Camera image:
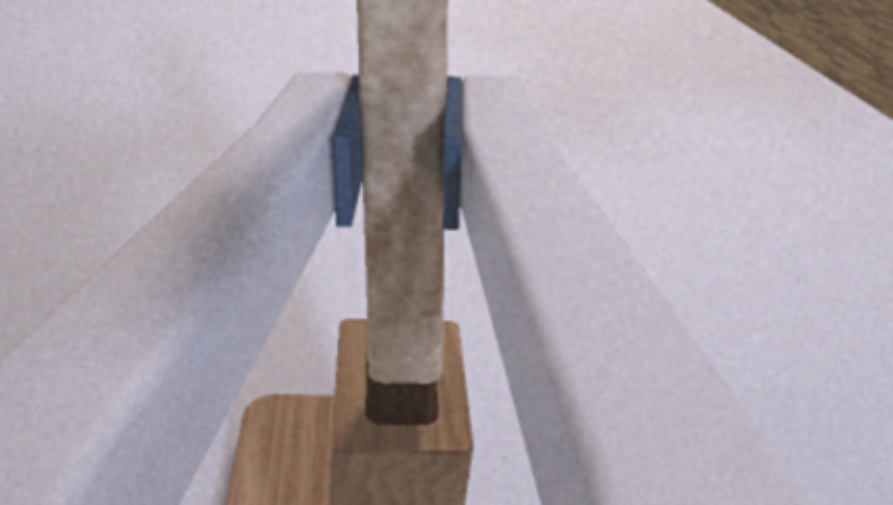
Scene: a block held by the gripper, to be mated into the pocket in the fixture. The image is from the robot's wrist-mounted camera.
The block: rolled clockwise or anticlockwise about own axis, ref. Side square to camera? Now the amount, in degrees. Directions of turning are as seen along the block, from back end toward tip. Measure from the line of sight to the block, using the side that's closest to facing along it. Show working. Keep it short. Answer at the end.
Across its tip, its midline runs from (378, 343) to (437, 345)
Square to the camera, that would run from (378, 344) to (437, 343)
So it's rolled about 4° clockwise
Answer: Clockwise, 4°
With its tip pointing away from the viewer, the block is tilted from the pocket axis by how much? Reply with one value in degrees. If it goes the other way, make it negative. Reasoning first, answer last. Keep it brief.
Tip at (408, 344)
50 mm back along its center line: (405, 60)
If it were straight, that would be at (432, 69)
The difference has a component of 7.6 px away from the viewer
At about 2.99 px/mm, that's 7.6 / 2.99 = 2.5 mm
Its back end leans asin(2.5 / 50) = 3° that way, so its tip points toward the viewer
Answer: -3
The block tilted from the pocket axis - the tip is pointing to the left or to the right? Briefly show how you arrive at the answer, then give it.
Tip at (408, 344)
50 mm back along its center line: (405, 60)
If it were straight, that would be at (432, 69)
The difference has a component of 27.9 px to the left
At about 7.23 px/mm, that's 27.9 / 7.23 = 3.9 mm
Its back end leans asin(3.9 / 50) = 4° that way, so its tip points to the right
Answer: Right
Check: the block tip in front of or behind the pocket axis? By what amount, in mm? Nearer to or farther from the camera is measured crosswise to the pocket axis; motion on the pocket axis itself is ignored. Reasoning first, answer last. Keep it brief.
Tip at (408, 344), pocket at (401, 378)
Gap along the axis ≈ 12.1 mm
Pushed straight in, it lands at (403, 397)
Its miss has a component of 18.4 px toward the viewer
Scale that way ≈ 4.44 px/mm
Offset = 18.4 / 4.44 = 4.1 mm
Answer: In front, 4.1 mm
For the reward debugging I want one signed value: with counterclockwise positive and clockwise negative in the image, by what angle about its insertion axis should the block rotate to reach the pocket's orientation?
5°
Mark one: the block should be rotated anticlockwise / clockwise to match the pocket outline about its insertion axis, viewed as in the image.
anticlockwise
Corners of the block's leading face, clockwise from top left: (383, 309), (438, 311), (436, 383), (373, 381)
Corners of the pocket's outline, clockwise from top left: (366, 336), (433, 338), (440, 425), (364, 425)
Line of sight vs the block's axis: 49°
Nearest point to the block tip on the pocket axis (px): (405, 326)
